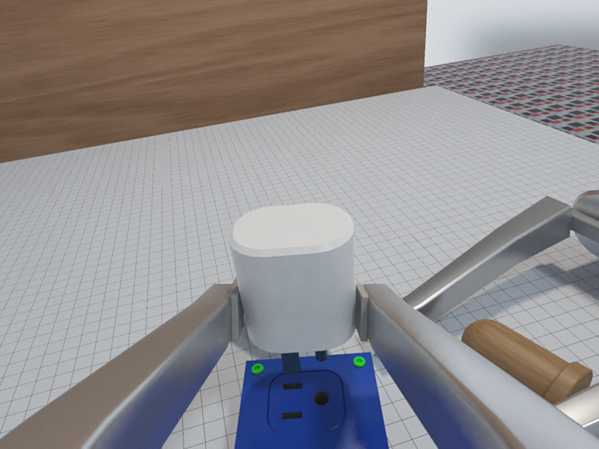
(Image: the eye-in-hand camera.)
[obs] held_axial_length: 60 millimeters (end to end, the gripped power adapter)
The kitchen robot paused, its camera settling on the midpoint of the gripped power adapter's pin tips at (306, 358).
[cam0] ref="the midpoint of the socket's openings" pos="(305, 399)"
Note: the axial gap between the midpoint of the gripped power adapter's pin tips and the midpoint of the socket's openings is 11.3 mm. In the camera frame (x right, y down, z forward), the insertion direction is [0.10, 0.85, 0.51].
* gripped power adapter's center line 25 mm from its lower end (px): (300, 309)
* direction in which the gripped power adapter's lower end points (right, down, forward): [0.09, 0.85, 0.52]
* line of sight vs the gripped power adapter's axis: 41°
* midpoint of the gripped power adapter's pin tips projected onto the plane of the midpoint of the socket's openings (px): (308, 378)
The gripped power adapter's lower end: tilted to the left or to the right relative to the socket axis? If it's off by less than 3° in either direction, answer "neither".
neither
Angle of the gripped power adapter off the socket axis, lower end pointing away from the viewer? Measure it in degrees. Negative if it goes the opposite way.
1
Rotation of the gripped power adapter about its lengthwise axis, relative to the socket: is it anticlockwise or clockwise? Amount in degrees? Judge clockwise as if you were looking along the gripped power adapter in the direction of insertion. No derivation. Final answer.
0°
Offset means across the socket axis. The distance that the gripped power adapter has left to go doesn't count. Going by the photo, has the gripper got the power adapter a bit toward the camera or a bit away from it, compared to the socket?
A bit away from the camera, 9.3 mm.
